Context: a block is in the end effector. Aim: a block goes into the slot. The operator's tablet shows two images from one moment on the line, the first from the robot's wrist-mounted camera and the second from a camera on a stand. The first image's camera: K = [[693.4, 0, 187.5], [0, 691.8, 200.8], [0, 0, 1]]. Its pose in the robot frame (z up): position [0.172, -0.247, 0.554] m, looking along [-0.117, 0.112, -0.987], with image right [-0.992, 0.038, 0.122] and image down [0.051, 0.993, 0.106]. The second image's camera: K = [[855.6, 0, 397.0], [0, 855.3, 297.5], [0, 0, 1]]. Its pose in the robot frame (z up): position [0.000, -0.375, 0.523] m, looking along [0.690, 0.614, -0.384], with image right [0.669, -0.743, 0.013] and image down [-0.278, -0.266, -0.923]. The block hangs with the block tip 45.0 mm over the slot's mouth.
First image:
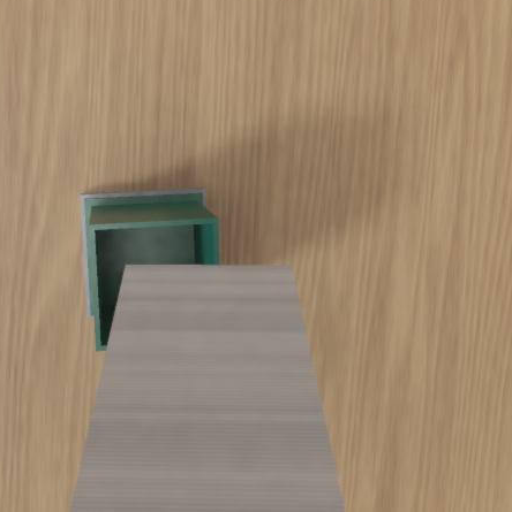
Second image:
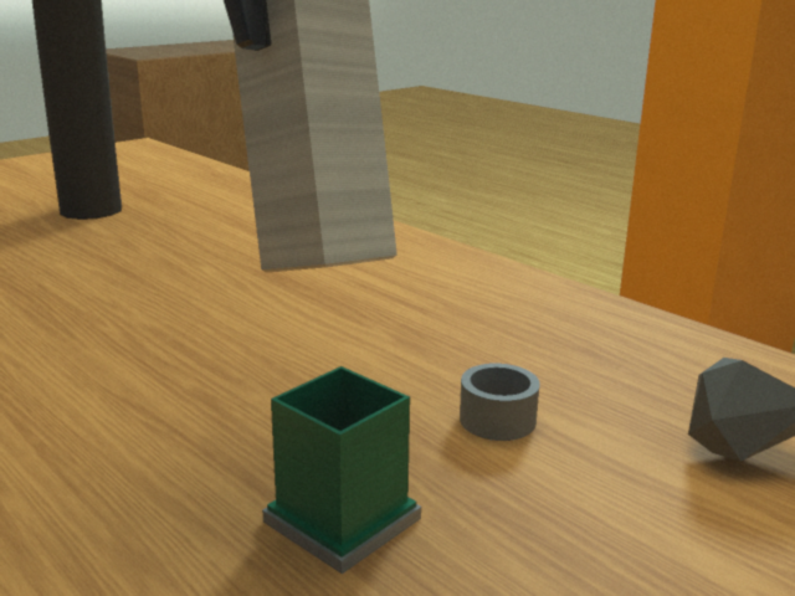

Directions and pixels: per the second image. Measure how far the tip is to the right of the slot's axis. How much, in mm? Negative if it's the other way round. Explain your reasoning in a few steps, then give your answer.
Tip at (329, 265), slot at (340, 397)
Gap along the axis ≈ 45.0 mm
Pushed straight in, it lands at (332, 406)
Its miss has a component of 8.6 px to the left
Scale that way ≈ 3.31 px/mm
Offset = 8.6 / 3.31 = 2.6 mm
Answer: -2.6
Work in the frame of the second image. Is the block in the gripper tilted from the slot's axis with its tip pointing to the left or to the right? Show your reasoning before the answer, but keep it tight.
Tip at (329, 265)
50 mm back along its center line: (308, 85)
If it were straight, that would be at (326, 83)
The difference has a component of 18.4 px to the left
At about 3.76 px/mm, that's 18.4 / 3.76 = 4.9 mm
Its rear end leans asin(4.9 / 50) = 6° that way, so its tip points to the right
Answer: Right
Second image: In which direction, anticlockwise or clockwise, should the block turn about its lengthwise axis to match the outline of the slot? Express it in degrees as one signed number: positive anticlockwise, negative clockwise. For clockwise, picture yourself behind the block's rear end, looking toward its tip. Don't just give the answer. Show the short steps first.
Across its tip, its midline runs from (294, 270) to (361, 261)
Matched to the slot, that would run from (295, 270) to (361, 261)
So it's rolled about 1° clockwise
Answer: 1
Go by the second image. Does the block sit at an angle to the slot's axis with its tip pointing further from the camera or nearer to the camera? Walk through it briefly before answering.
If it were straight, the block would be seen about 70° from end-on
It's seen about 89° from end-on
Its rear end leans 89 - 70 = 19° further from the camera, so its tip points nearer to the camera
Answer: Nearer
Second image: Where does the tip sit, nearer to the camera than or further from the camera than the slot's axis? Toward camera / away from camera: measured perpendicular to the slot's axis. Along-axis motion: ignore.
Nearer
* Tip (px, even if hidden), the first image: (208, 330)
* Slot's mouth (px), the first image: (157, 284)
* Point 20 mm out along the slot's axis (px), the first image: (164, 306)
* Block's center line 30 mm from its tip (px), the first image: (207, 461)
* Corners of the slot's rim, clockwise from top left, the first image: (94, 229), (213, 223), (217, 337), (100, 346)
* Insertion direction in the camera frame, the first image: [-0.12, -0.11, 0.99]
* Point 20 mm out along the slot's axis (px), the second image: (339, 338)
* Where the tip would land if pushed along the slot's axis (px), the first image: (179, 275)
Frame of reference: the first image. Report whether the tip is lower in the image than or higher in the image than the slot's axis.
Higher
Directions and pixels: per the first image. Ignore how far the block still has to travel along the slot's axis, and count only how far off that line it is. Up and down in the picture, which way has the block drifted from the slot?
Up
